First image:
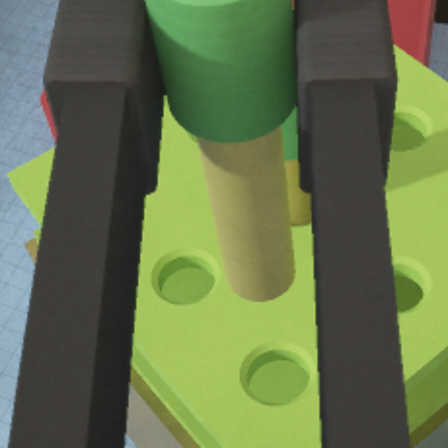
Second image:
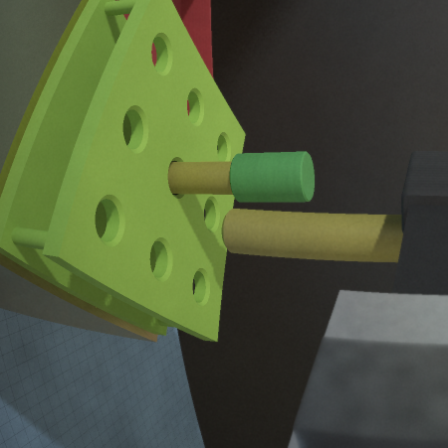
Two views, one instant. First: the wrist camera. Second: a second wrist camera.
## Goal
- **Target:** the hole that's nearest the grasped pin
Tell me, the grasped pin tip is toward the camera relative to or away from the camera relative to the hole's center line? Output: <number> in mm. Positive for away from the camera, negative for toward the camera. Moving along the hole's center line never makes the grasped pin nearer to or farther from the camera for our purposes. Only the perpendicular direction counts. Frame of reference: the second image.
-0.4
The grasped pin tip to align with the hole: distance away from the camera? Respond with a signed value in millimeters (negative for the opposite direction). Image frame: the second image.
0.4
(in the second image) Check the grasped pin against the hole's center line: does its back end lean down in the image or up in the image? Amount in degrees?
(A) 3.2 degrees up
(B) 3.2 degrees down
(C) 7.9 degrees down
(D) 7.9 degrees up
B
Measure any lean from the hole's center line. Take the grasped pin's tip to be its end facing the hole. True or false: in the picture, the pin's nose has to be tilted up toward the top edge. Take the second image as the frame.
False
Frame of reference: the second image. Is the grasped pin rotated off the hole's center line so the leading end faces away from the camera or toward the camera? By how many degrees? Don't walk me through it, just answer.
Away, 2.6 degrees
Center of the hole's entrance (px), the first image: [277, 373]
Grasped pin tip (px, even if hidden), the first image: [260, 274]
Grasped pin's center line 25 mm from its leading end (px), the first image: [247, 189]
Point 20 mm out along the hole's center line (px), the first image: [267, 322]
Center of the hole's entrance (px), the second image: [110, 220]
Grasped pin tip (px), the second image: [229, 230]
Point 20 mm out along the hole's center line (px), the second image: [170, 224]
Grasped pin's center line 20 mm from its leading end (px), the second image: [306, 235]
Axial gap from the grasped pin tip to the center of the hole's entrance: 37.3 mm
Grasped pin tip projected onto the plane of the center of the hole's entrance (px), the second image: [109, 224]
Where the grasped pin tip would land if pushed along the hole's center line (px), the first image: [280, 376]
